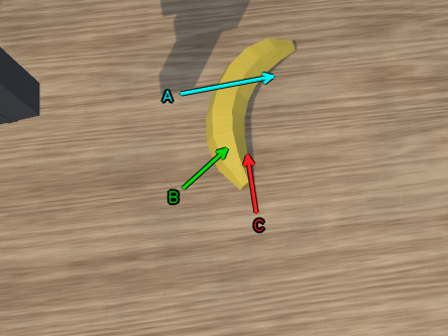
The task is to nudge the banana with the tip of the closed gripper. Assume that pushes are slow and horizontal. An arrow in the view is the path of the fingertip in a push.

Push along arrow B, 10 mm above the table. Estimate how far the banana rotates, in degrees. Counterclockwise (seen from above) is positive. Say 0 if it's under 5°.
14
